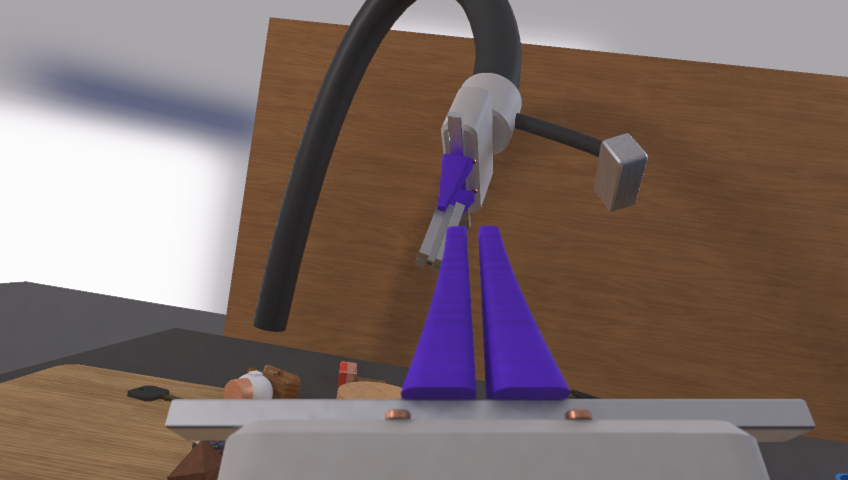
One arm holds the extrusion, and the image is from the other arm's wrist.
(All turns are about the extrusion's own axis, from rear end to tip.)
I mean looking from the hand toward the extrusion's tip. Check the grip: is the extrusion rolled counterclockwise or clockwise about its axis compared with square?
Counterclockwise
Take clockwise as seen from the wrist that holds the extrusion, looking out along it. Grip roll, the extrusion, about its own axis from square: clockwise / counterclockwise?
Counterclockwise
